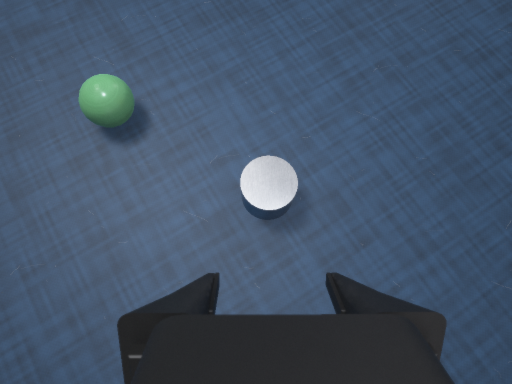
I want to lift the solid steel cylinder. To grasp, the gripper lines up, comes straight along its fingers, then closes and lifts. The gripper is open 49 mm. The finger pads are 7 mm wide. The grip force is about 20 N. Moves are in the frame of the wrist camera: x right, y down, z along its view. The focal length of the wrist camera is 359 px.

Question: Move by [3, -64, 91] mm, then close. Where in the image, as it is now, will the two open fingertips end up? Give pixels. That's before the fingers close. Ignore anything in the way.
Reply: [236, 158] and [305, 158]

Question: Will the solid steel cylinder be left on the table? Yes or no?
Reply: Yes

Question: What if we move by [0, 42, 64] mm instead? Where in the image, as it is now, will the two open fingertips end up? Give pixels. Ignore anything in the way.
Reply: [229, 319] and [306, 319]

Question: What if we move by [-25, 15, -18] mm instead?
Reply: [152, 325] and [272, 325]

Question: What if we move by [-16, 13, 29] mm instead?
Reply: [195, 290] and [285, 289]

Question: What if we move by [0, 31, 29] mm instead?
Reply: [225, 322] and [315, 321]
